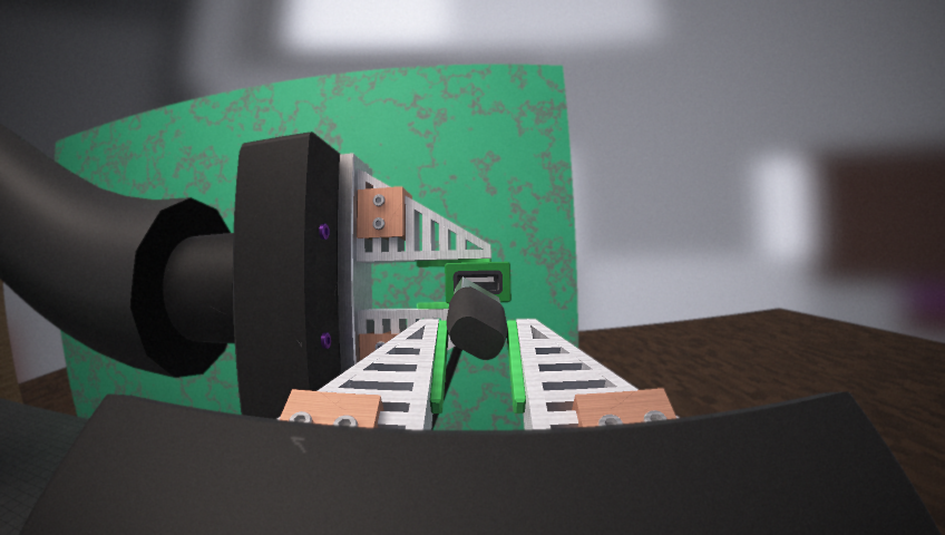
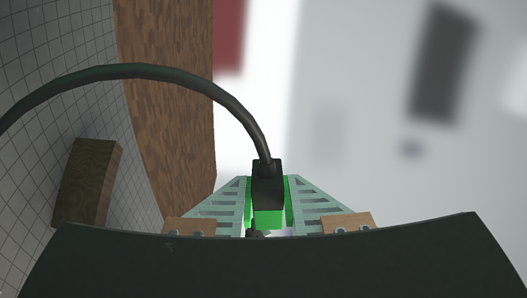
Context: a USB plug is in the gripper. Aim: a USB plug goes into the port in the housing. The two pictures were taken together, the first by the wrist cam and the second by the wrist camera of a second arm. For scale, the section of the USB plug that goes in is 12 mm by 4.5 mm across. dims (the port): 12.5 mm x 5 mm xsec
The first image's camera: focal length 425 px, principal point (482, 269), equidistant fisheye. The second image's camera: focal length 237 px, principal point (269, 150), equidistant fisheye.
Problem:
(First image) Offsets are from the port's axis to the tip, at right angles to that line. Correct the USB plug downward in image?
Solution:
No
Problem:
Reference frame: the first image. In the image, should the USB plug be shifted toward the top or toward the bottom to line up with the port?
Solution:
Toward the top
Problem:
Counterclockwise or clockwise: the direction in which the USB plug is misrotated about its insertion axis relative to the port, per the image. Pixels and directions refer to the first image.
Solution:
clockwise
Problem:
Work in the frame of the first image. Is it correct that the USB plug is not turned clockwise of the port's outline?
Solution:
No
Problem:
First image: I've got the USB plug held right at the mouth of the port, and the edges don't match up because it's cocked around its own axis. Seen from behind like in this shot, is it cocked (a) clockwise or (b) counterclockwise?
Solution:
a
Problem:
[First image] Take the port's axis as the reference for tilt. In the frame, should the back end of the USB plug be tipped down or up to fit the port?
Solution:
up
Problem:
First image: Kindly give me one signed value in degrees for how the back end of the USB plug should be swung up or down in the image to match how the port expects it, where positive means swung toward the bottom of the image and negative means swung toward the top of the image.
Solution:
-19°
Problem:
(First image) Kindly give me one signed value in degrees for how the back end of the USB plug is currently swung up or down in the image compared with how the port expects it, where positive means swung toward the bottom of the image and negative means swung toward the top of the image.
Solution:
+19°
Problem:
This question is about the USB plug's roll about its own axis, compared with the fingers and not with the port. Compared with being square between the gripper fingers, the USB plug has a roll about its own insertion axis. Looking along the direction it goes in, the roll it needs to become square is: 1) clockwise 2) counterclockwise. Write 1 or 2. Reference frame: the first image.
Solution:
2
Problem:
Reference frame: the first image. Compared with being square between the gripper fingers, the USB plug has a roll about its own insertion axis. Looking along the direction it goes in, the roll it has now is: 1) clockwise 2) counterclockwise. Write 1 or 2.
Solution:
1
